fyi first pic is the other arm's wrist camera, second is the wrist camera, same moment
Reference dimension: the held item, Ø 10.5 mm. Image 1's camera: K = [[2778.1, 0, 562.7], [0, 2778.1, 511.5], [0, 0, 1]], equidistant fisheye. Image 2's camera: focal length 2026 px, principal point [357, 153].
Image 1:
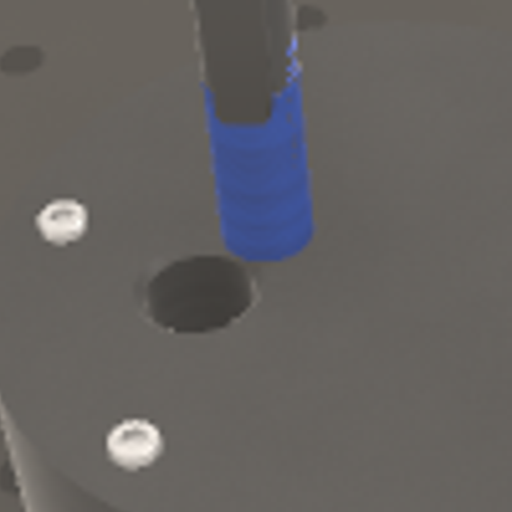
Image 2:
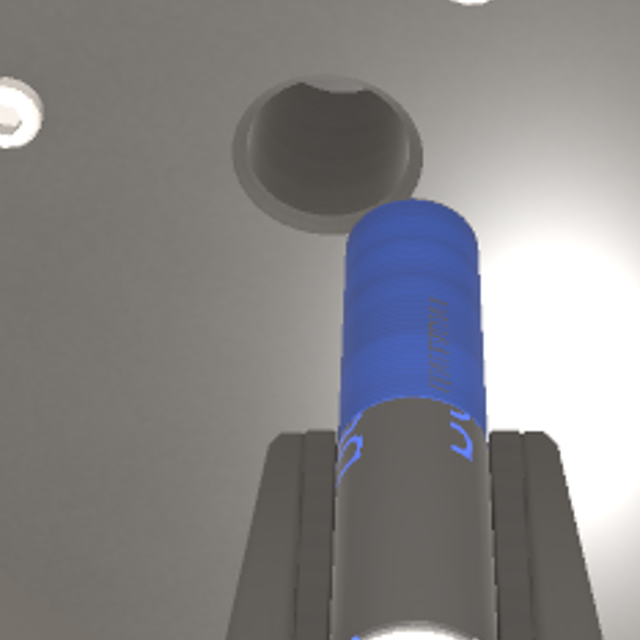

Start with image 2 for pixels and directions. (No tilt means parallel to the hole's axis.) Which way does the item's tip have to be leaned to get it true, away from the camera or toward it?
Away
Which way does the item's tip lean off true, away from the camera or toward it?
Toward
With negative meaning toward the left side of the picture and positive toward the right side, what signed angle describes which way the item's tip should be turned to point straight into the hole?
+2°
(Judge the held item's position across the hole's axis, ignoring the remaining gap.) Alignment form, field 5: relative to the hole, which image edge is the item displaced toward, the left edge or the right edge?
Right edge
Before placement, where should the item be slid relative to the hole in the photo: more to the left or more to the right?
It should be slid more to the left.
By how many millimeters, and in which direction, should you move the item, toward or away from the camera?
7.1 mm toward the camera
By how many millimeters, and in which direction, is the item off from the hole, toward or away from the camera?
7.1 mm away from the camera
